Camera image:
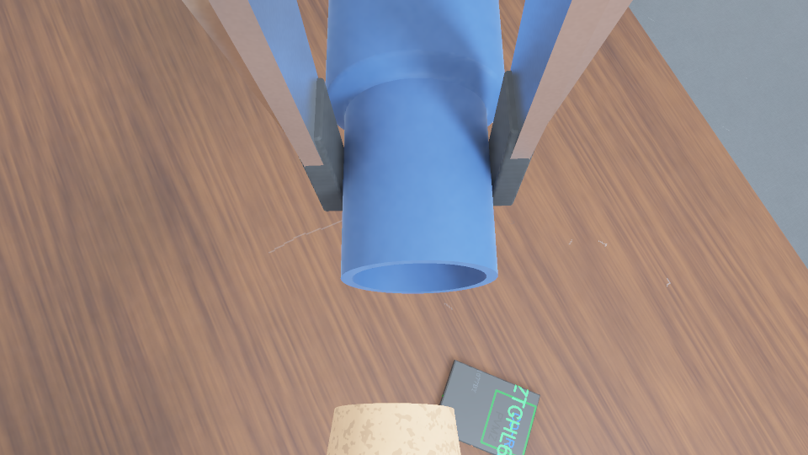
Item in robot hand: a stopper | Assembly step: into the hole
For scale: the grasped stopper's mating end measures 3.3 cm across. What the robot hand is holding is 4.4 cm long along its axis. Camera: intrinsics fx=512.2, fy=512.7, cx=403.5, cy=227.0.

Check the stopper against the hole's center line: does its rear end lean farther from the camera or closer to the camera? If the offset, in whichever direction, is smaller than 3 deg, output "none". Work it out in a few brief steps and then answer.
If it were straight, the stopper would be seen about 92° from end-on
It's seen about 85° from end-on
Its rear end leans 92 - 85 = 7° closer to the camera, so its leading end points farther from the camera
So: closer
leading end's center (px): (394, 409)
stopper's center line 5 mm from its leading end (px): (394, 432)
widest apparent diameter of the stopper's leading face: 119 px
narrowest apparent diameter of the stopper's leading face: 12 px
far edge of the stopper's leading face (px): (395, 414)
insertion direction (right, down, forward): [-0.01, -0.95, 0.31]
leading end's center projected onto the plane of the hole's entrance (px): (393, 279)
